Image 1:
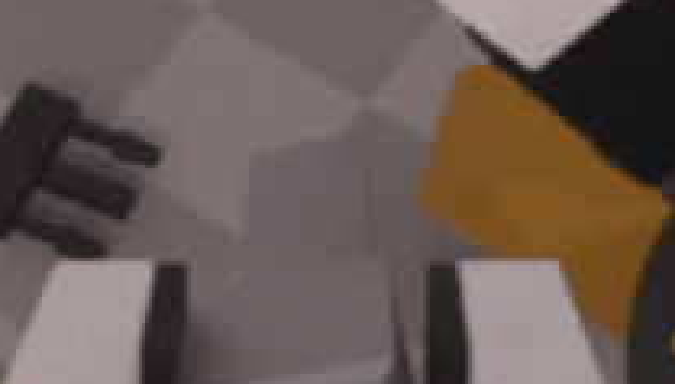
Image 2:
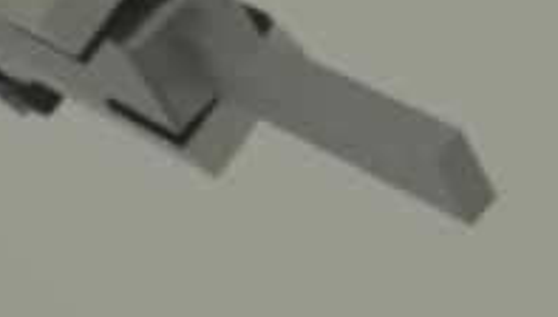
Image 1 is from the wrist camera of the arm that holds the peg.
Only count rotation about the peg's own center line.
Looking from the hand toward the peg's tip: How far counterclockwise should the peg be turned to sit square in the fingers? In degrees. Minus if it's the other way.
-12
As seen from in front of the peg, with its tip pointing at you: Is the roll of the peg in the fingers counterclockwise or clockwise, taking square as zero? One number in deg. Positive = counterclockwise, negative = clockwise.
-12
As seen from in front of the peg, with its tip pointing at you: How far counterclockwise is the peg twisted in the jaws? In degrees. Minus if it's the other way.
-12
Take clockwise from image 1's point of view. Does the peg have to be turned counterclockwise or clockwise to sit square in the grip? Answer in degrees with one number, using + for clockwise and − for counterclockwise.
12
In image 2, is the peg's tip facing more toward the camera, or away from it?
toward
